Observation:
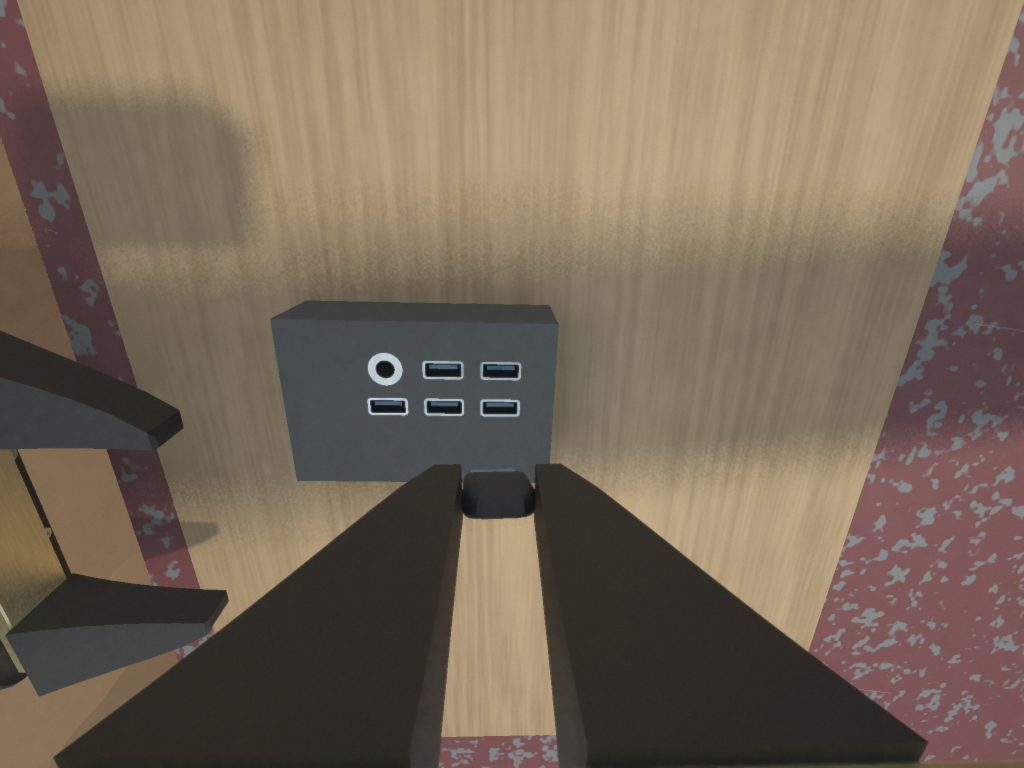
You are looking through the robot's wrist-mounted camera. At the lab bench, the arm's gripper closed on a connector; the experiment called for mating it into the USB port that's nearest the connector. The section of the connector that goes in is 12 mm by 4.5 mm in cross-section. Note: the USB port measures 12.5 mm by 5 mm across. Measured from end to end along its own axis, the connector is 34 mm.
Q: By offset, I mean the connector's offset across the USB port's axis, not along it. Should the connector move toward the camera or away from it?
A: toward
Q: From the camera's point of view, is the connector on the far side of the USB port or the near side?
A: The far side
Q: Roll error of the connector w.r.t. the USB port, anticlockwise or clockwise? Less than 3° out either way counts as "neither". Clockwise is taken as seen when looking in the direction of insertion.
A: neither
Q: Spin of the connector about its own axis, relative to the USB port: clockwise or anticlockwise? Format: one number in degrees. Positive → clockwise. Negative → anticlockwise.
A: -1.0
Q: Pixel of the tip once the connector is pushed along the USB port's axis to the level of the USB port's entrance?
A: (494, 414)
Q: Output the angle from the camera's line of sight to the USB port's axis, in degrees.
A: 24.0
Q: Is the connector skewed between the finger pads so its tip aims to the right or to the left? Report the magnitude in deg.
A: 3.0° left
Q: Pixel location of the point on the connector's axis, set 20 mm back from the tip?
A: (497, 493)
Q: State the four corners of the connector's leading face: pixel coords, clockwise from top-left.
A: (471, 469), (515, 468), (515, 484), (471, 485)
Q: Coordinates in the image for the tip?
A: (493, 477)
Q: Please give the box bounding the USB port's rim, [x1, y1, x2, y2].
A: [482, 401, 517, 414]
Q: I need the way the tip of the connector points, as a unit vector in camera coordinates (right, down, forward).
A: [-0.07, 0.00, 1.00]
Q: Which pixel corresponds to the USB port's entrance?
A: (500, 408)
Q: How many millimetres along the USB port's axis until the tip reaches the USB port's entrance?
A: 41.4 mm
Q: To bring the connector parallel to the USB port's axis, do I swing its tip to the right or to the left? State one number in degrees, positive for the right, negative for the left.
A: +2.9
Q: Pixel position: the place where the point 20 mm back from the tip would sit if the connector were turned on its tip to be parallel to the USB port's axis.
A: (492, 522)
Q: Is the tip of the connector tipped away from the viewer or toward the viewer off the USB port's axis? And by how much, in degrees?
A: 21.8° away
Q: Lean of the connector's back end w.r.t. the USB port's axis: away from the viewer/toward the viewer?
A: toward
